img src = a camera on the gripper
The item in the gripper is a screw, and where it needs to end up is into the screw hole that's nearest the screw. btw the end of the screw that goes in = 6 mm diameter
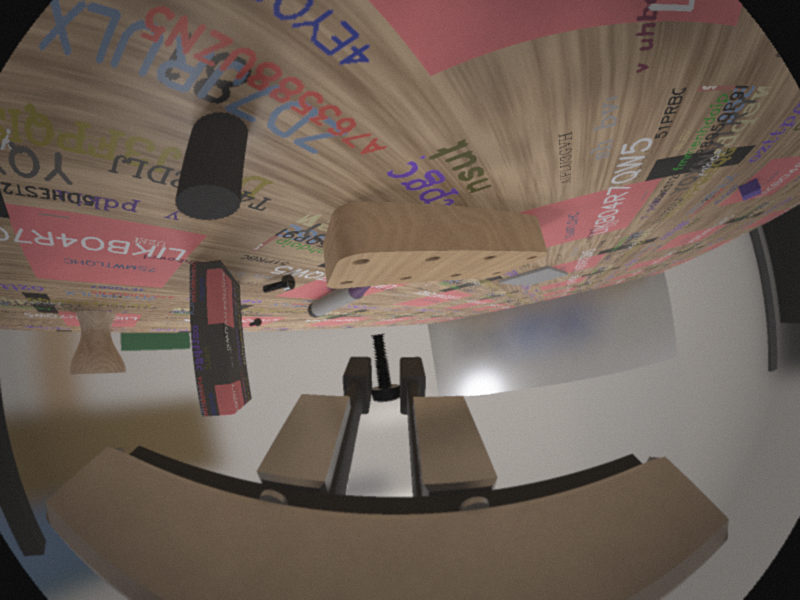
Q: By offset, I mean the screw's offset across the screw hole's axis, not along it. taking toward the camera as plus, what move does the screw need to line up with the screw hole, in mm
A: -4 mm
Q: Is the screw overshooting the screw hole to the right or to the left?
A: right
